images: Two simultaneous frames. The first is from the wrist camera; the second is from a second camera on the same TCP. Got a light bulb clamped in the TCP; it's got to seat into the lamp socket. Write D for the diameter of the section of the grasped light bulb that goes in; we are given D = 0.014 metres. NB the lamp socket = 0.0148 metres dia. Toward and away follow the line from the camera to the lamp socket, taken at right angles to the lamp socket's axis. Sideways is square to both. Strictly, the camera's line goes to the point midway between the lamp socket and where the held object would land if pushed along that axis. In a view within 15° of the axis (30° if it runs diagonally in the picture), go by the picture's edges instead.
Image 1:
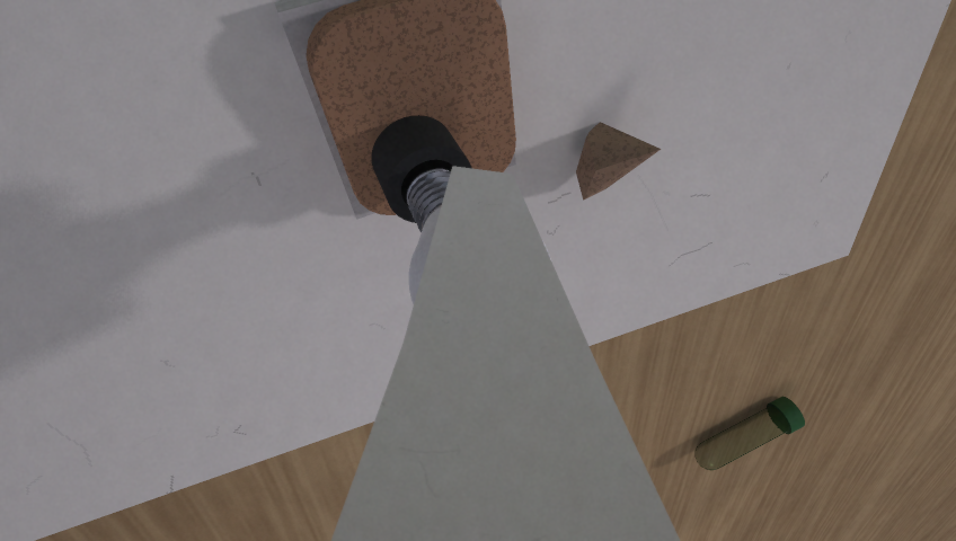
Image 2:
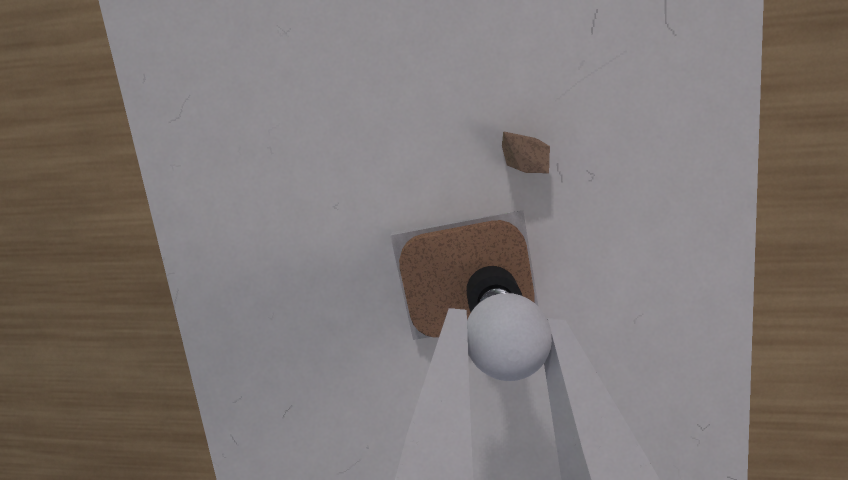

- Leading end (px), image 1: (433, 192)
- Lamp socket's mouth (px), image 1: (430, 186)
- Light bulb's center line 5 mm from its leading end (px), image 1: (440, 204)
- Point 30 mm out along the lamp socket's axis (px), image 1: (475, 267)
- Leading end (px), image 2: (496, 304)
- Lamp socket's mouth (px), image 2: (495, 302)
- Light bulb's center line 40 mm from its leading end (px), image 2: (511, 347)
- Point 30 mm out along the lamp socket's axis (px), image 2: (505, 332)
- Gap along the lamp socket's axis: 0.22 cm
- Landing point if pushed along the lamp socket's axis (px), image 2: (495, 302)
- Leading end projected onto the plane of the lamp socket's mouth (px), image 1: (430, 186)
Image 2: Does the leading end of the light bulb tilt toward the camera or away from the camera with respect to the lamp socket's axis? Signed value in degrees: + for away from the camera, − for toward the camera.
0
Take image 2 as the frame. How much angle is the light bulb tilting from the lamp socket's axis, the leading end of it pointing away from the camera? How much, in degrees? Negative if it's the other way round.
0
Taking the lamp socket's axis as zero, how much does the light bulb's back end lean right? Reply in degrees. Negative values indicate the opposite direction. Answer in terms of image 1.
0
